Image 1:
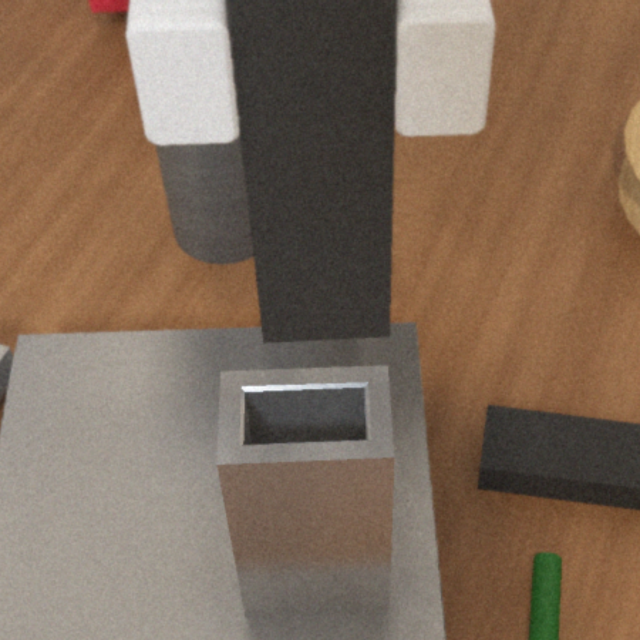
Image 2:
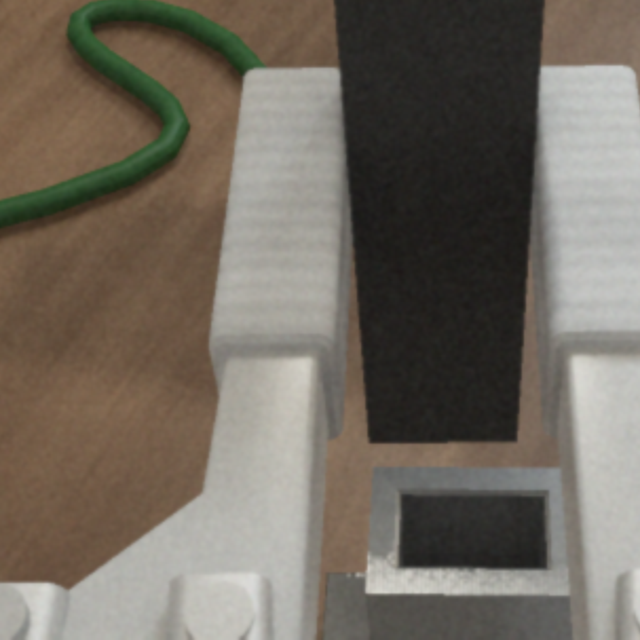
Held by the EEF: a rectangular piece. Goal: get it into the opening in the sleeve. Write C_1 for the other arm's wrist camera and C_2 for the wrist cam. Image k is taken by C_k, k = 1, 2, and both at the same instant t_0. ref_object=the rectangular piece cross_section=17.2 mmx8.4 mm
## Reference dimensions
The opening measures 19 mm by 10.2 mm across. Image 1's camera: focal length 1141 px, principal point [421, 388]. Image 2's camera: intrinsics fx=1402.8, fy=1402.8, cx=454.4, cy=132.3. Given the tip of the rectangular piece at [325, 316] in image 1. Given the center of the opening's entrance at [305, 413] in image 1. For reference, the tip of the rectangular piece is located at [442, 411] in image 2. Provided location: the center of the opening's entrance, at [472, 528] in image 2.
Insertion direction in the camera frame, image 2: [0.00, 0.70, 0.72]
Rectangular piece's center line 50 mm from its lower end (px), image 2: [440, 109]
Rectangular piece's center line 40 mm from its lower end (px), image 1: [314, 75]
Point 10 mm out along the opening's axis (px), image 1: [302, 372]
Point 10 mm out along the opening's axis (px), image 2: [473, 488]

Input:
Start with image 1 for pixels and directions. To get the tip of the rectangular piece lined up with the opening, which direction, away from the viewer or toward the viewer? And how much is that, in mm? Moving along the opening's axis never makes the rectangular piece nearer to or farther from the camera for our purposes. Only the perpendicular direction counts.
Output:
Away, 1.9 mm
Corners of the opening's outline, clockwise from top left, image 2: [400, 492], [544, 493], [547, 566], [397, 564]
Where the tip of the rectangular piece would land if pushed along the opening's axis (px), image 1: [330, 421]
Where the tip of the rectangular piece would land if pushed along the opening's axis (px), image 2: [443, 516]
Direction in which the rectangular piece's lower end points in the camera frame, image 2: [0.00, 0.70, 0.72]

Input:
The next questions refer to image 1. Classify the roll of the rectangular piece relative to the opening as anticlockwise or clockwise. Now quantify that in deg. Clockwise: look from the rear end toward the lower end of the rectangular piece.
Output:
Anticlockwise, 1 degree

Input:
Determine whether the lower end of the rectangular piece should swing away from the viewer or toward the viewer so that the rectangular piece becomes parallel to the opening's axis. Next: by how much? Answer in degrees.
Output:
0 degrees

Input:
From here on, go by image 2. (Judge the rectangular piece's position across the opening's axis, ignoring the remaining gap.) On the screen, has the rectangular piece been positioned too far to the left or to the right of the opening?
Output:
It has been positioned too far to the left.

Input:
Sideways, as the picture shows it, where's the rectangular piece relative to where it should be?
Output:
Too far left
